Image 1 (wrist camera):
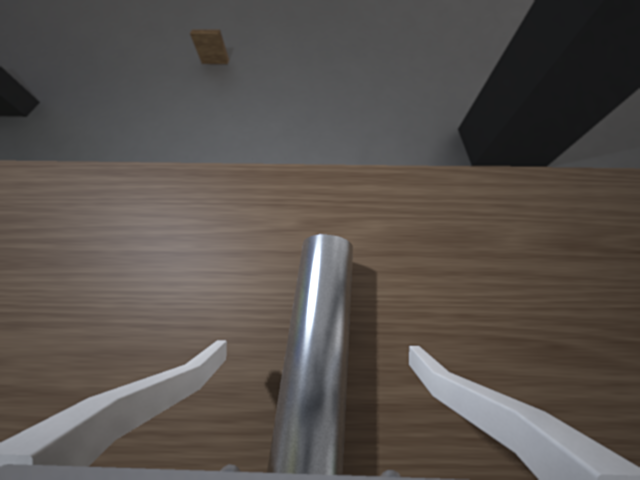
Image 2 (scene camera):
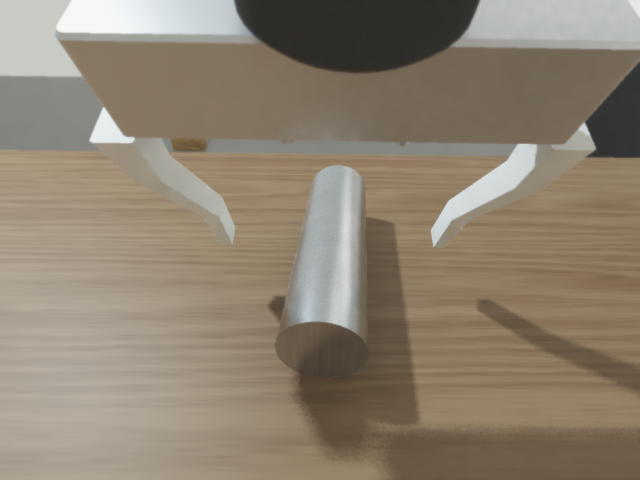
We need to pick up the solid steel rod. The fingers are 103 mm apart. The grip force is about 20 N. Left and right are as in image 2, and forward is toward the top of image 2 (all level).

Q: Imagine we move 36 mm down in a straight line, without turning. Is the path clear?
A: No
